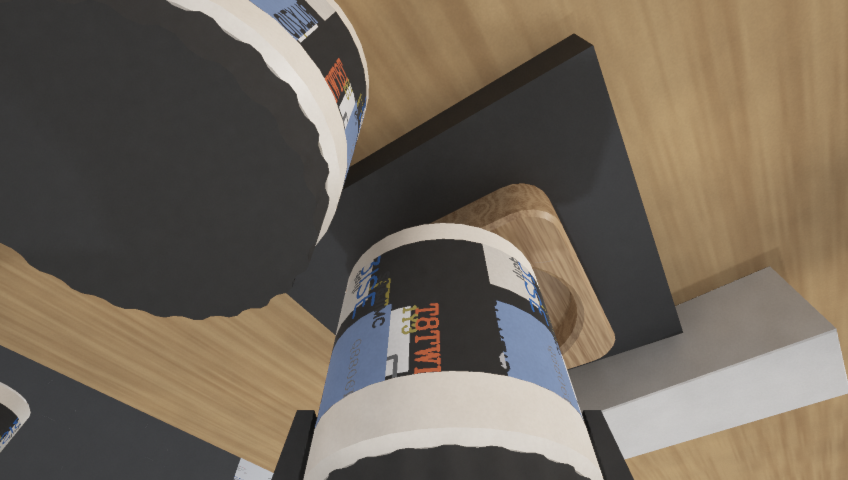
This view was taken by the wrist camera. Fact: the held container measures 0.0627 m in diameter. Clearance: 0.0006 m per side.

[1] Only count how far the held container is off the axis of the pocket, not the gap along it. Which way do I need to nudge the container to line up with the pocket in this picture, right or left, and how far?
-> Right, 17 mm

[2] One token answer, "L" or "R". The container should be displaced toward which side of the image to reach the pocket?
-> R

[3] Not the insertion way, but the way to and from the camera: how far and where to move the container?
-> 27 mm farther from the camera
